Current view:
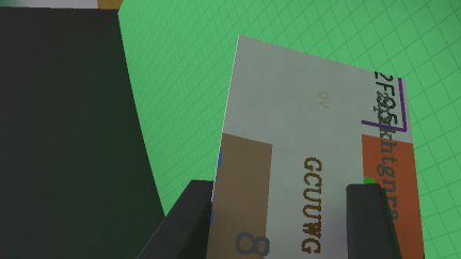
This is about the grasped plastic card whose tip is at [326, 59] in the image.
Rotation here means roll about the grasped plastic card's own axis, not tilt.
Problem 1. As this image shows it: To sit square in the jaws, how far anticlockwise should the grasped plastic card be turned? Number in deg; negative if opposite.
24
